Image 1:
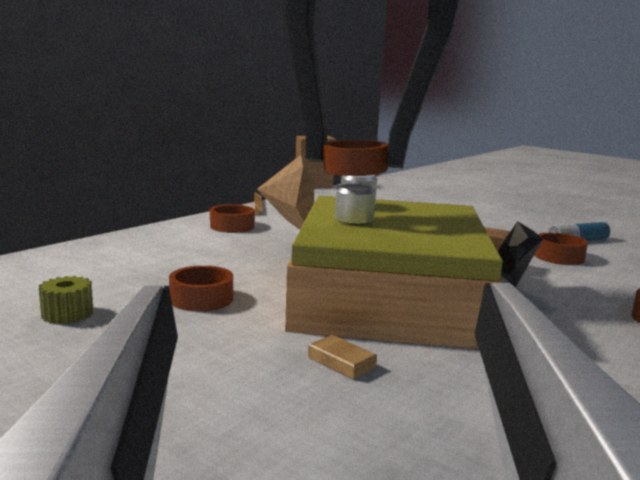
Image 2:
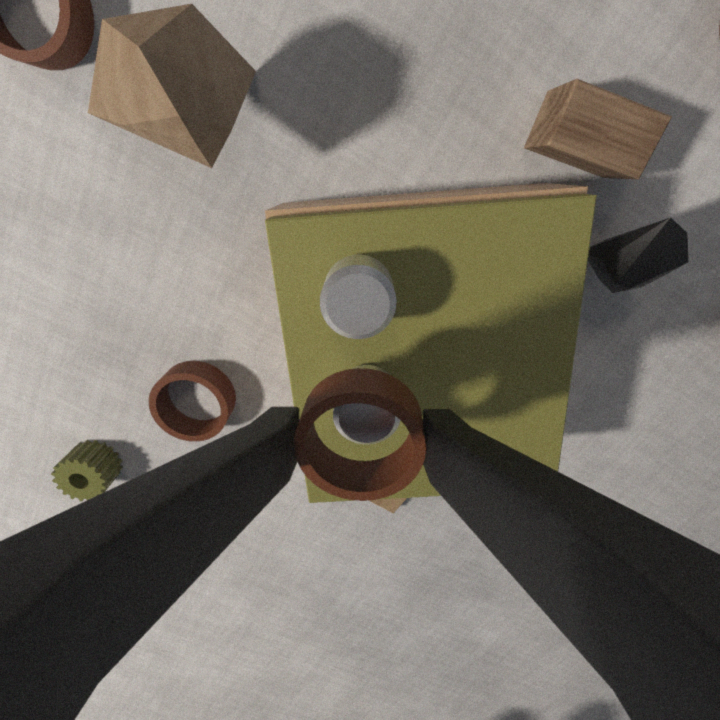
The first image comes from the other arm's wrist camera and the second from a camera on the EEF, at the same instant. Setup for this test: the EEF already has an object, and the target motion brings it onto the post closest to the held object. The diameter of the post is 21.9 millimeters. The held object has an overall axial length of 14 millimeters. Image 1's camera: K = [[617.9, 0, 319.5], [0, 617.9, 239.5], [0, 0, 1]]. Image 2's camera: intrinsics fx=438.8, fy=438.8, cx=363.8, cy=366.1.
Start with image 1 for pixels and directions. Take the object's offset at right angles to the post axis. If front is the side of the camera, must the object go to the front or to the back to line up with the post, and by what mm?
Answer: To the front, 4.6 mm.

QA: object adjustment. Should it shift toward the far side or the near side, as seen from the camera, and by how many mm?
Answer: Near side, 4.6 mm

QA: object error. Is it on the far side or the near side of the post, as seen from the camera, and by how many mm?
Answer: Far side, 4.6 mm

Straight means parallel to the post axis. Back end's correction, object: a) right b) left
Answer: a

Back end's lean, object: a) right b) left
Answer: b

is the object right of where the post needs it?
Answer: no

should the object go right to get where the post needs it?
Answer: yes
